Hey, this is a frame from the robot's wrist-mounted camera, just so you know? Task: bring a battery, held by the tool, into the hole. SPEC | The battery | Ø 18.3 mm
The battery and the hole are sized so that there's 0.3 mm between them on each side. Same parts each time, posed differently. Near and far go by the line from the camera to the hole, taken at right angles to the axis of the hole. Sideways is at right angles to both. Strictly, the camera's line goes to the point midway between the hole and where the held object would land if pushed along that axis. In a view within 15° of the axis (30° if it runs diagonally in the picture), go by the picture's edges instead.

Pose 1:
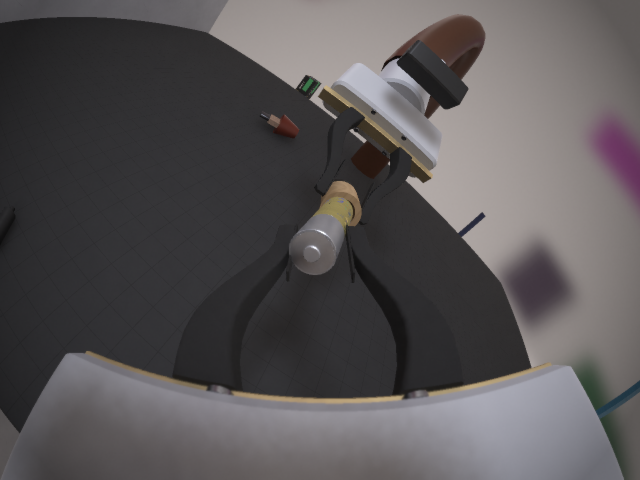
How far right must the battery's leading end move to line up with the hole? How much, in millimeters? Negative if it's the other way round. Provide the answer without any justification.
1.6
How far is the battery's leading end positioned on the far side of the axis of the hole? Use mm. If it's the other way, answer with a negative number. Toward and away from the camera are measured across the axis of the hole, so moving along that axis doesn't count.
-4.3
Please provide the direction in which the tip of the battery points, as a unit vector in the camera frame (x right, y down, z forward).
[0.21, -0.31, 0.93]

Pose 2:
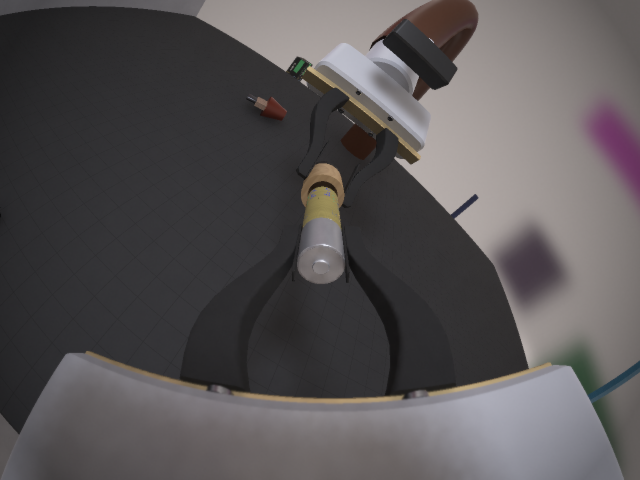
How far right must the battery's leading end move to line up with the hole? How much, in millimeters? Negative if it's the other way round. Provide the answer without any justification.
0.0
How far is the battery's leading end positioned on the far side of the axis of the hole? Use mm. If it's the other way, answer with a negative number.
0.0
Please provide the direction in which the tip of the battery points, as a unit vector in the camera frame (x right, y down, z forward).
[0.02, -0.48, 0.88]

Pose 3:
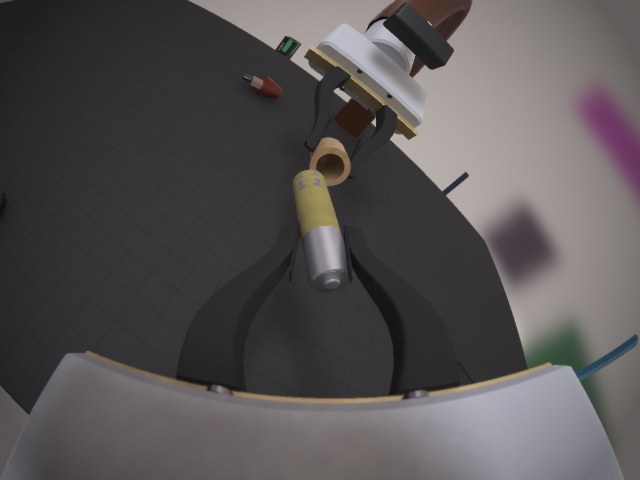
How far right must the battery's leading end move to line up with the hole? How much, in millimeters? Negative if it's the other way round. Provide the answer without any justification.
13.8
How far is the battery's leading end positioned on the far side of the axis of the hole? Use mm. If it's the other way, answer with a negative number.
-1.2
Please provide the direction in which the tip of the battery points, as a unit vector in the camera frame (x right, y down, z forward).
[-0.17, -0.74, 0.65]

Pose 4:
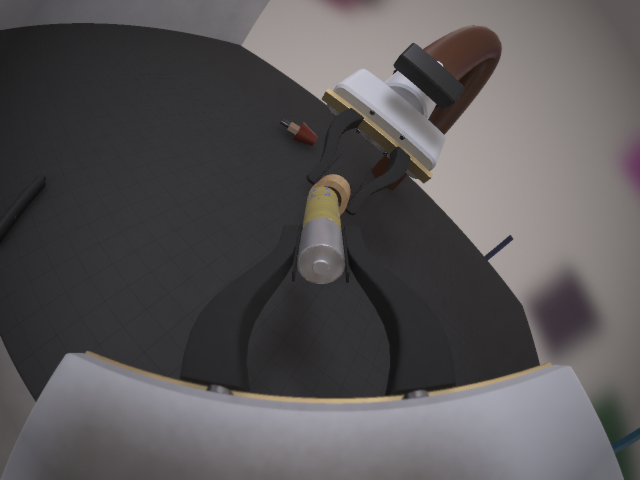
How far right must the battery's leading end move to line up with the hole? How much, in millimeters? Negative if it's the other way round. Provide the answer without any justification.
-0.3
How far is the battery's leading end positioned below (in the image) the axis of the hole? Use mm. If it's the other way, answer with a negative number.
-4.6
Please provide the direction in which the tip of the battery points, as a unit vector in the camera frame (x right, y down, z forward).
[0.02, -0.48, 0.88]

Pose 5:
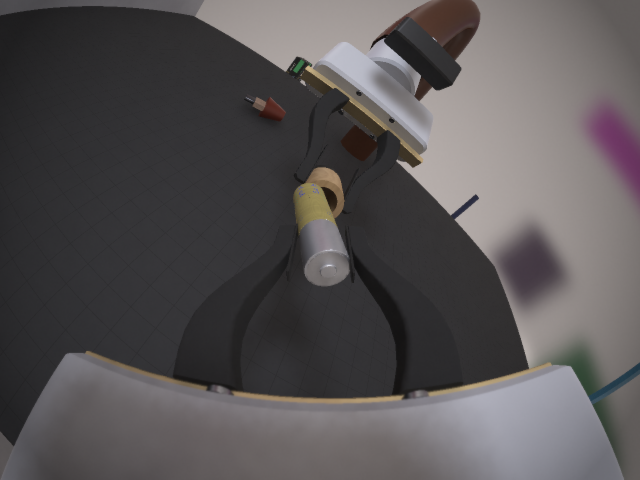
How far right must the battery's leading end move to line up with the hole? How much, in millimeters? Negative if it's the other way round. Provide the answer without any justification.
7.8
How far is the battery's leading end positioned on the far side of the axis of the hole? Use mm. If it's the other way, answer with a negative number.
-2.9
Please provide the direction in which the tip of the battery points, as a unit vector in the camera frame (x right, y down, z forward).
[-0.15, -0.54, 0.83]

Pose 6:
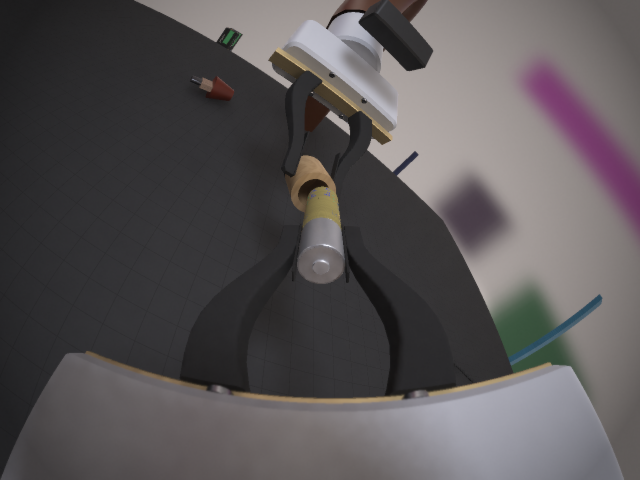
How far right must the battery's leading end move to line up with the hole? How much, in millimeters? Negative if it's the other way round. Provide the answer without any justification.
-2.6
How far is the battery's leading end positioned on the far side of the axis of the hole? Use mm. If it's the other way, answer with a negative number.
5.4
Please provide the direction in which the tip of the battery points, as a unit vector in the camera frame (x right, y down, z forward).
[0.02, -0.48, 0.88]

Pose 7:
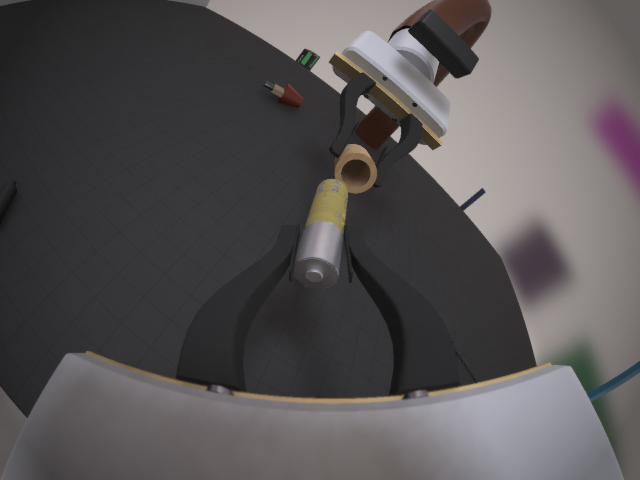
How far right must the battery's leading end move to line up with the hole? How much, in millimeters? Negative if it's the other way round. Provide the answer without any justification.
15.8
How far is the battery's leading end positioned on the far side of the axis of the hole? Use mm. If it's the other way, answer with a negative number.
3.7
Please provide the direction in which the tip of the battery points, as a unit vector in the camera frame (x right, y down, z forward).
[0.14, -0.61, 0.78]
